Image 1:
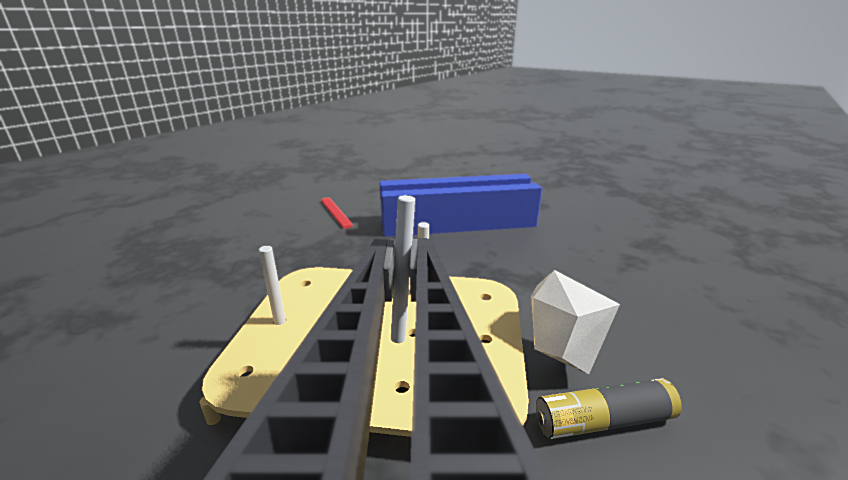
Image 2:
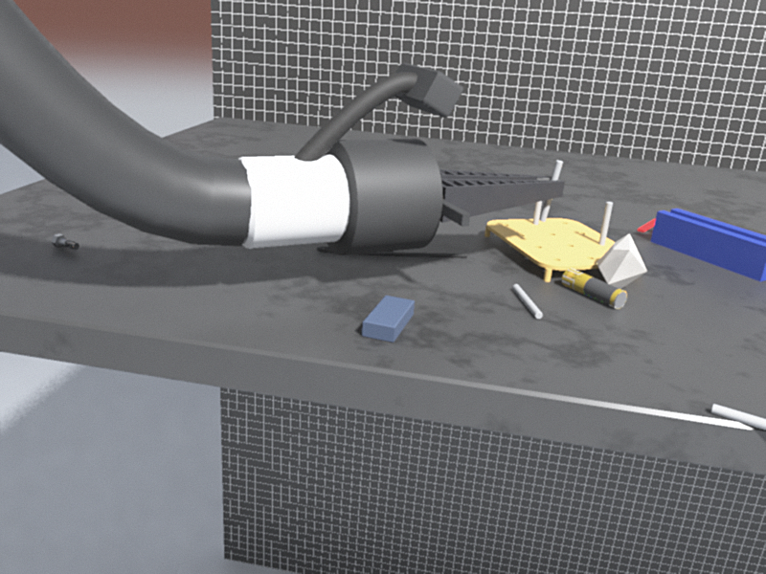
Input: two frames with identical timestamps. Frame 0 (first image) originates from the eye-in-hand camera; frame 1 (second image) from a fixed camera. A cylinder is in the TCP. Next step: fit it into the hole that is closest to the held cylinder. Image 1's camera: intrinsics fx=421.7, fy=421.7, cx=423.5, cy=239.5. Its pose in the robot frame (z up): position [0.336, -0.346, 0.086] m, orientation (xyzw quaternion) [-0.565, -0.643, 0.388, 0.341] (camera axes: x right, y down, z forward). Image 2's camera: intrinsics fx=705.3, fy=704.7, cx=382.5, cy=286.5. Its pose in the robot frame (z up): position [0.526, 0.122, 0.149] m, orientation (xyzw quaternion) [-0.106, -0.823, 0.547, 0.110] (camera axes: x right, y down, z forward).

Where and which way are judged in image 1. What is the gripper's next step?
Tilt the cylinder's back end 5 degrees to the left and 5 degrees toward the viewer, pivoting on its bottom. Move the cylinder 0.8 mm to the right. Then slide it straight in.
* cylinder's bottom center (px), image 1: (397, 339)
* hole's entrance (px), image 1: (401, 386)
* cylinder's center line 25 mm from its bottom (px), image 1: (401, 274)
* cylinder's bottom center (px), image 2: (542, 220)
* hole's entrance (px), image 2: (538, 246)
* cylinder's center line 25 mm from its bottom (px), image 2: (550, 192)
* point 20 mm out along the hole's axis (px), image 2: (542, 224)
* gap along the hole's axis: 22.4 mm
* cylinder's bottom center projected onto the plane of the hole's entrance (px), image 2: (538, 246)
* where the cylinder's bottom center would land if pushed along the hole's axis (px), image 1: (399, 386)
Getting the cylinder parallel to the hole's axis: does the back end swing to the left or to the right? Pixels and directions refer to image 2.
left
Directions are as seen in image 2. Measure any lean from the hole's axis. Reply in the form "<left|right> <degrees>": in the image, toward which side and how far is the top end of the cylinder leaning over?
right 7
